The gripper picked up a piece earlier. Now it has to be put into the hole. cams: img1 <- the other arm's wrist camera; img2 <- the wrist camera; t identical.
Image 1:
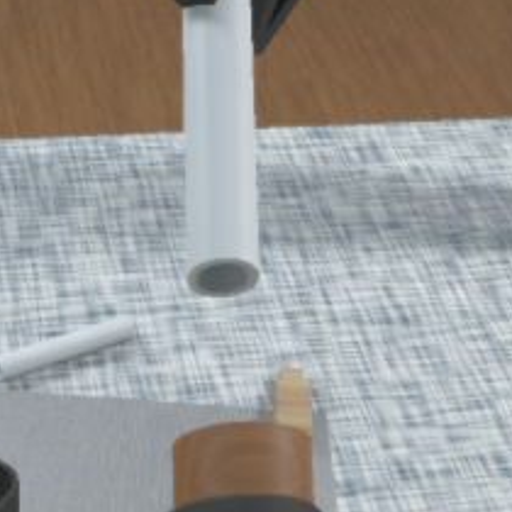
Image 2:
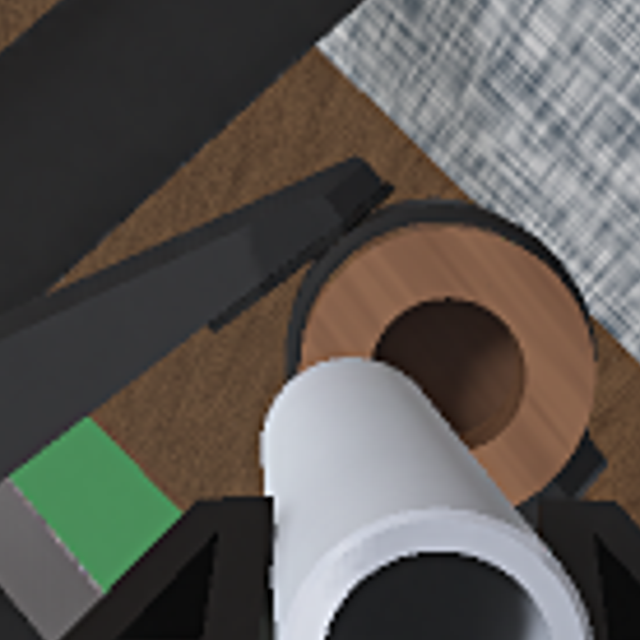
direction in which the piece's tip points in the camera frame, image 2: [-0.05, -0.05, 1.00]
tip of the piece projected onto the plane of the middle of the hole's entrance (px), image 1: (227,430)

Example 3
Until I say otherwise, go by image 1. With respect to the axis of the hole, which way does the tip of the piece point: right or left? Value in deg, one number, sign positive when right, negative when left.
0
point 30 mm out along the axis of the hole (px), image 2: (467,419)

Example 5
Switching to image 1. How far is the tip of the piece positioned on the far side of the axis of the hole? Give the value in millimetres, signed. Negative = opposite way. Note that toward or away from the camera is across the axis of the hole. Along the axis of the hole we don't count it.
-8.2

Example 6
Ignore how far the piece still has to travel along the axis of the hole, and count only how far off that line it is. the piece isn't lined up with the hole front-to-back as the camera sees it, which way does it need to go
back, away from the camera
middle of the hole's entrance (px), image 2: (447,376)
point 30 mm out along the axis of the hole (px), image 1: (236,292)

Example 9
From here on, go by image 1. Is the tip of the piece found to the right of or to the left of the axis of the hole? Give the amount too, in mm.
left, 2.3 mm

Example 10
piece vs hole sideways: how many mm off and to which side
2.3 mm, left
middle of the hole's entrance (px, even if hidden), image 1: (241,446)
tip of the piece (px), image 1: (222,278)
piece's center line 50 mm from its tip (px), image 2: (394,555)
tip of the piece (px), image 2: (351,446)
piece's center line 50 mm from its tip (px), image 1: (217,41)

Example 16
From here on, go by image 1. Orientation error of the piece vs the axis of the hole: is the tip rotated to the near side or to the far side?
near side

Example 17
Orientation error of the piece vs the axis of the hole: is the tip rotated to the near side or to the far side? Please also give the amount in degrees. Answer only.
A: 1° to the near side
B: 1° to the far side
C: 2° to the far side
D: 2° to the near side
D
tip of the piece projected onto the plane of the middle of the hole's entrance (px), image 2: (348,402)
